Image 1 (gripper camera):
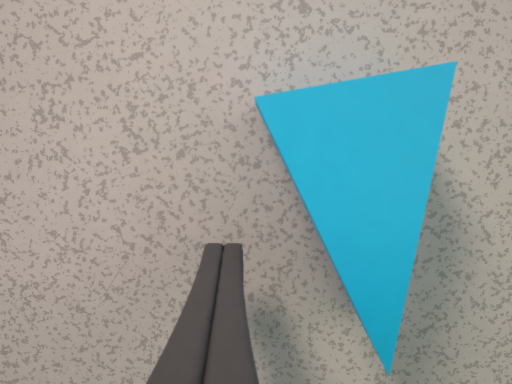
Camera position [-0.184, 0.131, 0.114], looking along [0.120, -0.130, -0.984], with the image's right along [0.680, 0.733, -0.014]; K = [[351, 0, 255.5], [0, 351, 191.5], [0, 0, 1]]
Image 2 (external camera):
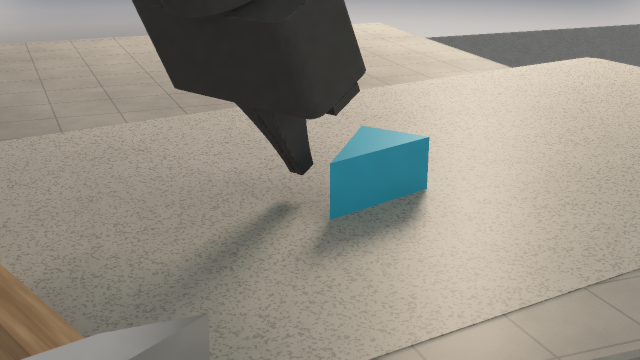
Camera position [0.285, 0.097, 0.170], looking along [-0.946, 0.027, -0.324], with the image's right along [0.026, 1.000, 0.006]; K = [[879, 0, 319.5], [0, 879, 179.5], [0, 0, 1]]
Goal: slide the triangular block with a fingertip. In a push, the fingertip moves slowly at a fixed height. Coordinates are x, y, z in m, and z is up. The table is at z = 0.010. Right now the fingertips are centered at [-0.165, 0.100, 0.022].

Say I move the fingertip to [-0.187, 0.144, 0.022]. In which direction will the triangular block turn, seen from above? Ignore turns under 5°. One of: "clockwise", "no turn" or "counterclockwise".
clockwise
